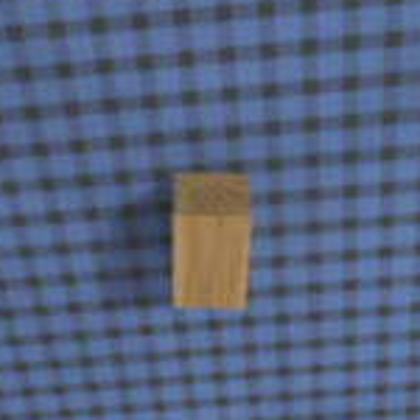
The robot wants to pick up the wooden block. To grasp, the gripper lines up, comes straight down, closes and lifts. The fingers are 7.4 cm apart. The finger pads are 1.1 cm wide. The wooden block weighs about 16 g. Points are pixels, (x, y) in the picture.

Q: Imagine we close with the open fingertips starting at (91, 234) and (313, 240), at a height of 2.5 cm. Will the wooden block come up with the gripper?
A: Yes
